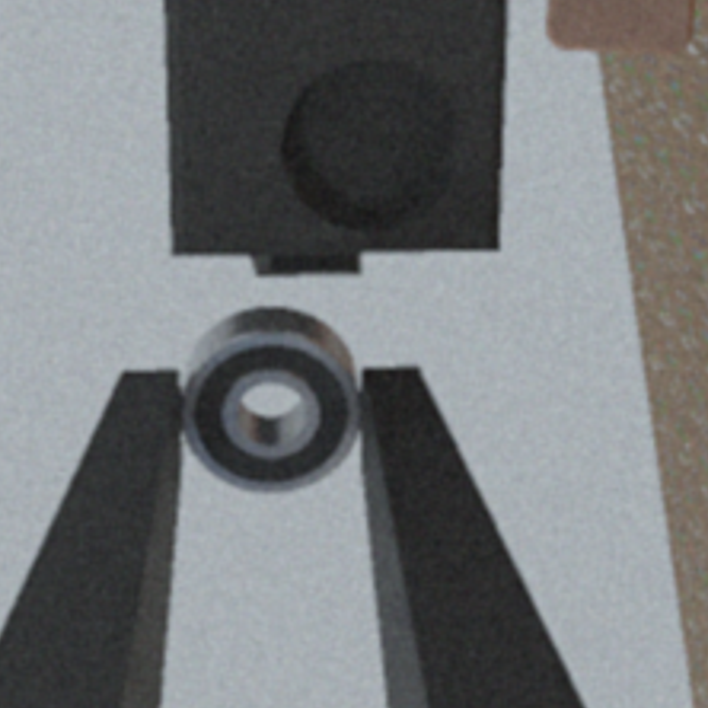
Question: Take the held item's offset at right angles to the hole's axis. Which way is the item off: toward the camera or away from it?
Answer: Away from the camera, 28 mm.
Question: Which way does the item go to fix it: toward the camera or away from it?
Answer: Toward the camera, 28 mm.
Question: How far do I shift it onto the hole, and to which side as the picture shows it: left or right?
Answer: 16 mm to the right
